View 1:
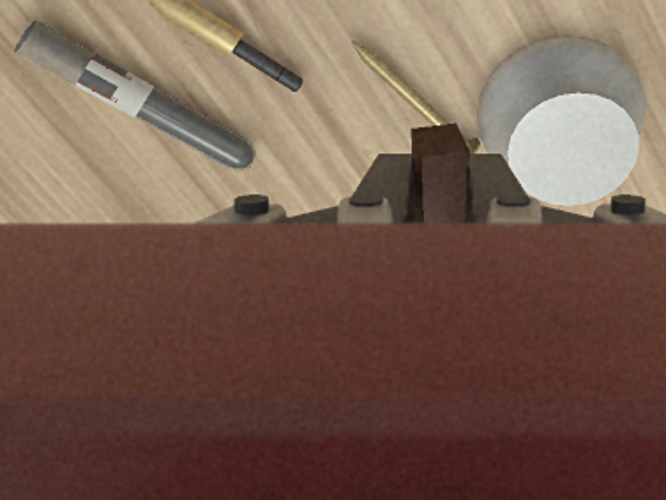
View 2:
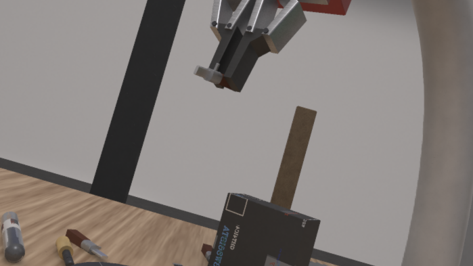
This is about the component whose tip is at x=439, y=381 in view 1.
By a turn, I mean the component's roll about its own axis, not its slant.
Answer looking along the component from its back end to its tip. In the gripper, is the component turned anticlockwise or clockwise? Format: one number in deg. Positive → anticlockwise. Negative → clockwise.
13

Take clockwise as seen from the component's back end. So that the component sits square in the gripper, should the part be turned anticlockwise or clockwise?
clockwise
